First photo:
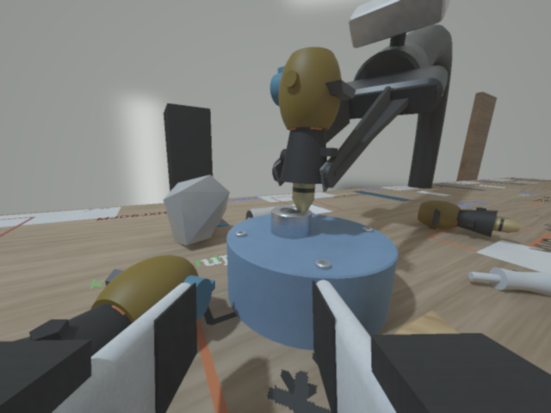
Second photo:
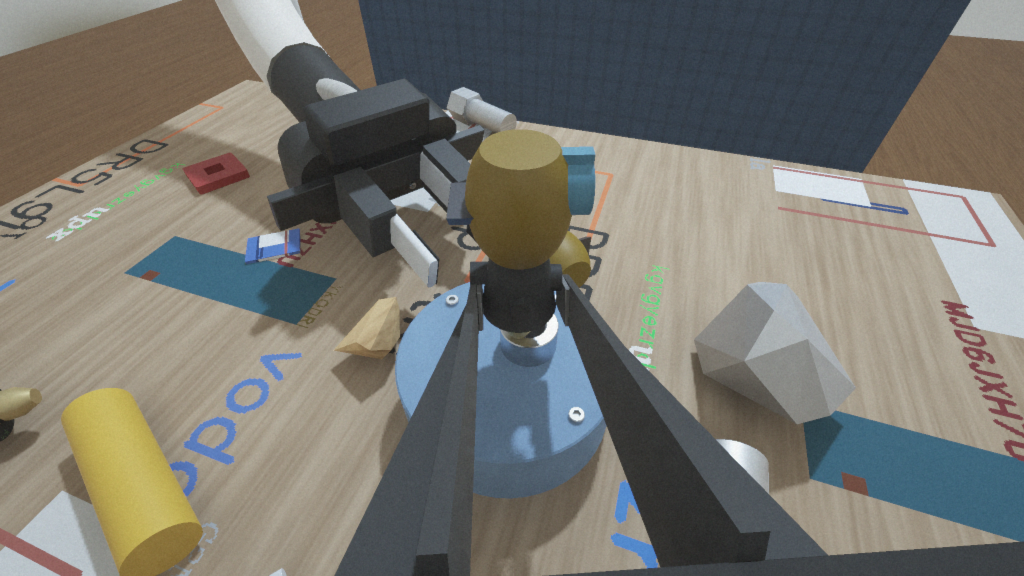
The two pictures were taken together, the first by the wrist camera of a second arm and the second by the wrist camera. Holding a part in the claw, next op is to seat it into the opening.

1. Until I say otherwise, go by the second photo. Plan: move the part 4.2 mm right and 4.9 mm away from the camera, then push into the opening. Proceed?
Yes. It's already straight, so go ahead.
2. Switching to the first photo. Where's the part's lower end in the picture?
[302, 209]
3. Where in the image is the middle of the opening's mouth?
[291, 210]
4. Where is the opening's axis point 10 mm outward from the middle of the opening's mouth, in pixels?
[292, 193]
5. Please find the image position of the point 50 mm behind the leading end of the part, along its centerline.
[307, 118]
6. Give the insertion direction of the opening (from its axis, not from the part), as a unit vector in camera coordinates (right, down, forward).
[-0.03, 0.97, 0.22]
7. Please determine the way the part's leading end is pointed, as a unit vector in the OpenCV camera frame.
[-0.03, 0.97, 0.22]
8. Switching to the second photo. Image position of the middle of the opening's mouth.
[529, 323]
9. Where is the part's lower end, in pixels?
[518, 332]
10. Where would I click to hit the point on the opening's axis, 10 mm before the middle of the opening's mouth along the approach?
[529, 307]
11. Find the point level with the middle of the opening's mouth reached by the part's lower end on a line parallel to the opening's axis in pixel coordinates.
[518, 333]
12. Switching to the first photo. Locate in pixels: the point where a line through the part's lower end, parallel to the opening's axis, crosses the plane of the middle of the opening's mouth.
[302, 210]
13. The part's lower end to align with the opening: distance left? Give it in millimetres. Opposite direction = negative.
+6.3
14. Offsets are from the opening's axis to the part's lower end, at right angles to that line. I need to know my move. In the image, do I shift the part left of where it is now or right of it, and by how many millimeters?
Left of it, 6.3 mm
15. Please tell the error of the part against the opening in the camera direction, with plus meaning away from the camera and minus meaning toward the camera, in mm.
+1.5 mm
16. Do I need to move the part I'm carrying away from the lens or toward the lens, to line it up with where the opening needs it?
I need to move it toward the lens.
